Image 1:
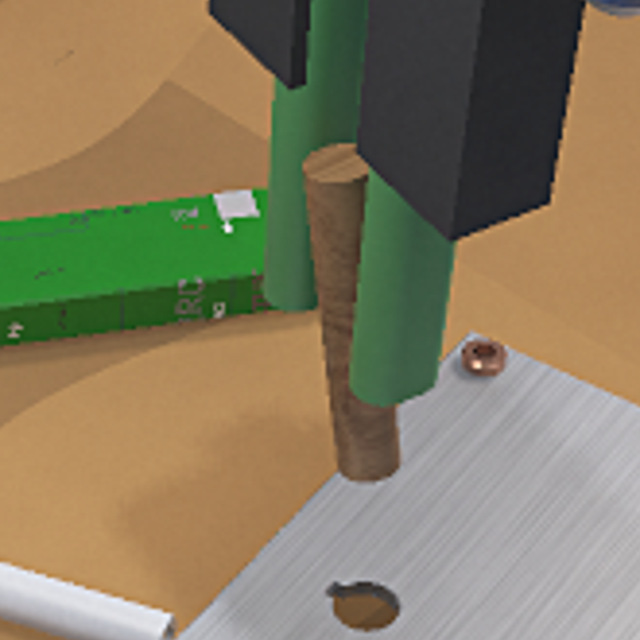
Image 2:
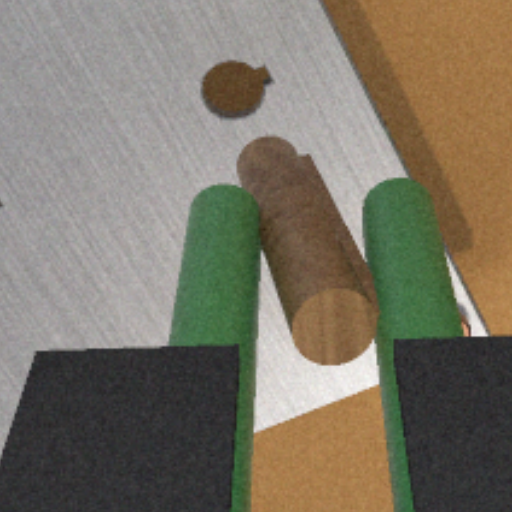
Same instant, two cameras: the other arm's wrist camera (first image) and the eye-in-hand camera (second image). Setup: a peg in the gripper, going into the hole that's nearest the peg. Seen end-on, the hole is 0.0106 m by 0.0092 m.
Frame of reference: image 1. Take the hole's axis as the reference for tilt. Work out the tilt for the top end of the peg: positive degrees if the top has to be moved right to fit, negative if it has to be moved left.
+9°
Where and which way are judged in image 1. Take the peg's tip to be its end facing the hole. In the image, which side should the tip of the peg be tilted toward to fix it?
Left
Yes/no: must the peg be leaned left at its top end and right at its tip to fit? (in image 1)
no
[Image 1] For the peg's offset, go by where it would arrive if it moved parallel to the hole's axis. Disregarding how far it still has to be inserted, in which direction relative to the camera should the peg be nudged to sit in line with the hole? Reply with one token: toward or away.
toward
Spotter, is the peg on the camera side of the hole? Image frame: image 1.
No
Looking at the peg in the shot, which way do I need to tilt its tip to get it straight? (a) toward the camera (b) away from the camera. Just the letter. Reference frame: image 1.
b
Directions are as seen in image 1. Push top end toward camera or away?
toward
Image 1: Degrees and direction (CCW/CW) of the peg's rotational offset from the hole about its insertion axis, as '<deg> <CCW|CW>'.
24 CW
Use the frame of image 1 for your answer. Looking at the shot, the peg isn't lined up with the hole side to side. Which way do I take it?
Right
